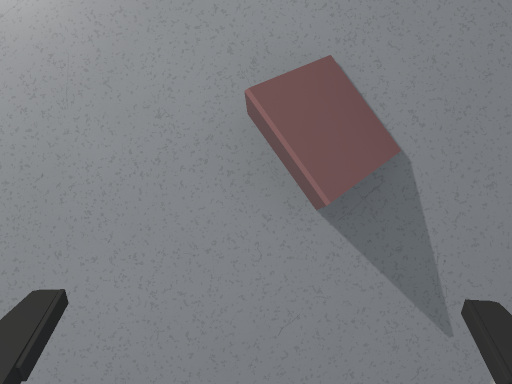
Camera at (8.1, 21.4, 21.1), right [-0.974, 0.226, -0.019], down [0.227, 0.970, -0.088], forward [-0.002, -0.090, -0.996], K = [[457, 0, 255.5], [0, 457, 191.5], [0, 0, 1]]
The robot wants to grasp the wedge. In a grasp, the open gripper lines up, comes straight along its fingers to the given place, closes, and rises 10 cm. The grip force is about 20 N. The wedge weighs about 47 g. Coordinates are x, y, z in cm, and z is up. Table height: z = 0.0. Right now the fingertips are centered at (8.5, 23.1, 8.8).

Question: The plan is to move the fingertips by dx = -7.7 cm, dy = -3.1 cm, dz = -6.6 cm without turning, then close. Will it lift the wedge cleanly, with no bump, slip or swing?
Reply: No.
